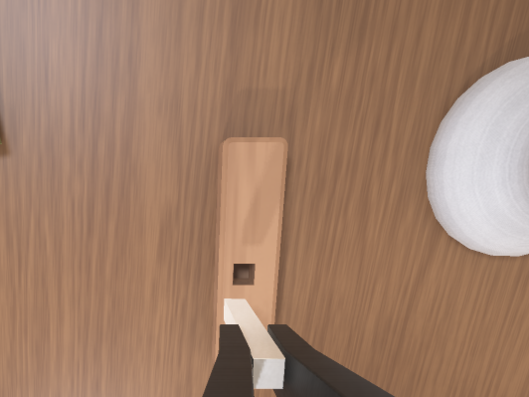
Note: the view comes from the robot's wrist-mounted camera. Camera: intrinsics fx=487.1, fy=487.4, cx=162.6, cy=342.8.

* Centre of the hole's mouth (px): (243, 274)
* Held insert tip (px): (234, 308)
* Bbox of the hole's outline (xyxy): [232, 263, 255, 284]
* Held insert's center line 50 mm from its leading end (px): (258, 354)
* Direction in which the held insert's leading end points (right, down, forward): [0.02, -0.30, 0.96]
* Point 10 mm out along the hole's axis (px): (248, 279)
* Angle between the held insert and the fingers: 3°

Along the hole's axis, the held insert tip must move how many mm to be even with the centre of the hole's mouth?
Hard to tell when looking along the axis: about 17 to 37 mm. A look from the side would settle it.
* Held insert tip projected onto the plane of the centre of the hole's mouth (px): (227, 295)
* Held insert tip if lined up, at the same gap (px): (252, 285)

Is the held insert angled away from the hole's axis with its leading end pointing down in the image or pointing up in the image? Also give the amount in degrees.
Down, 1°

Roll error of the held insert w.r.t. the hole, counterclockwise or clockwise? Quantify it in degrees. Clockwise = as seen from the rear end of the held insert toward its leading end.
0°

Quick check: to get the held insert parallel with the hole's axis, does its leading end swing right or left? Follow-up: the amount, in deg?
Left, 1°

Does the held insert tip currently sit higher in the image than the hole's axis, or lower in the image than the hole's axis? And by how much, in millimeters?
Lower, 8.3 mm

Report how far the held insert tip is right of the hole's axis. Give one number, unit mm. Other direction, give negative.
-6.1

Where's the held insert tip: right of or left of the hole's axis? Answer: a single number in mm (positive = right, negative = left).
-6.1
